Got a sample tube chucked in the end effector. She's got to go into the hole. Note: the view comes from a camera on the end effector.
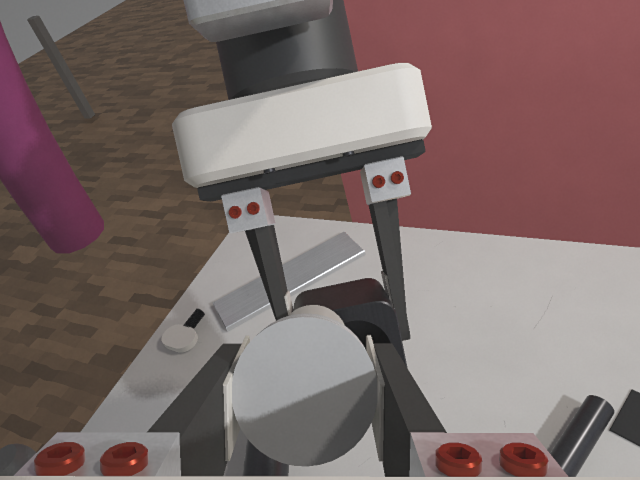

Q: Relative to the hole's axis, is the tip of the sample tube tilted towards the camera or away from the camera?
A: away

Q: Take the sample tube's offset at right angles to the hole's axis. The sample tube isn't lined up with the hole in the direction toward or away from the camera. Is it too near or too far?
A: Too near

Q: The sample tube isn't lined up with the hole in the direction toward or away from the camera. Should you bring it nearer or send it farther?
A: Farther

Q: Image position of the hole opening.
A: (357, 354)

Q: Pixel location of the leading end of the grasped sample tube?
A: (313, 339)

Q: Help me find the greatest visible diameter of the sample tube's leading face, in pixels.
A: 63 px

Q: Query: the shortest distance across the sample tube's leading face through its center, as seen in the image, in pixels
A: 62 px

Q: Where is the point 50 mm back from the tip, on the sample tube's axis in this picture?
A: (309, 362)

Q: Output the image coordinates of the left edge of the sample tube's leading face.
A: (282, 342)

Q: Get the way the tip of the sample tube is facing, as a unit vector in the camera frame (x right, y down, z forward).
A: [0.01, 0.06, 1.00]

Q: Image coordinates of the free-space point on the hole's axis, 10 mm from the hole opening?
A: (359, 363)

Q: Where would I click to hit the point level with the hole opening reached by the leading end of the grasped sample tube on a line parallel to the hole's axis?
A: (313, 328)
